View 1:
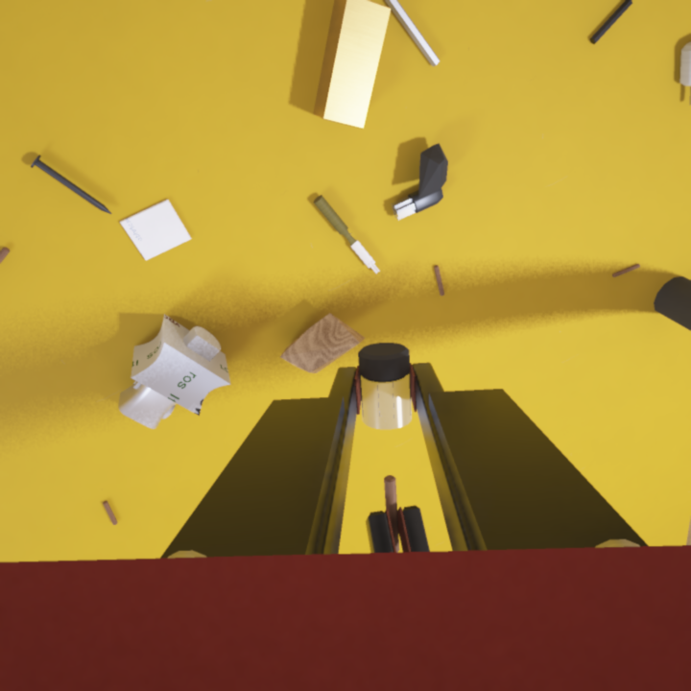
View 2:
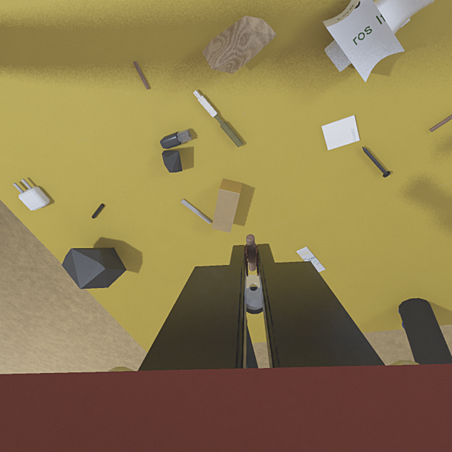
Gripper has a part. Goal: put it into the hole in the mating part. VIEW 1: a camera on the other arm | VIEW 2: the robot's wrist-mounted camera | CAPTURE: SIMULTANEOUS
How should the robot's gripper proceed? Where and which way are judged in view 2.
It's lined up and straight, so guide it straight in.
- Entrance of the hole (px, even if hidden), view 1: (386, 418)
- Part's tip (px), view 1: (389, 477)
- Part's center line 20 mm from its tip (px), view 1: (392, 527)
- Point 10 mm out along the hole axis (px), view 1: (388, 445)
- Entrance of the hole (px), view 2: (253, 286)
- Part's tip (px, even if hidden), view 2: (252, 268)
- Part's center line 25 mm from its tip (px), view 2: (250, 242)
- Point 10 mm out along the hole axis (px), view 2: (253, 279)
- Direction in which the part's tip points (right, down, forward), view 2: [0.10, 0.59, 0.80]
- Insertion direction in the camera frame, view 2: [0.09, 0.59, 0.80]
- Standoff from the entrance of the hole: 2.21 cm
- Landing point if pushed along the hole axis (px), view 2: (253, 286)
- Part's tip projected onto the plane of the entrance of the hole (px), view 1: (386, 418)
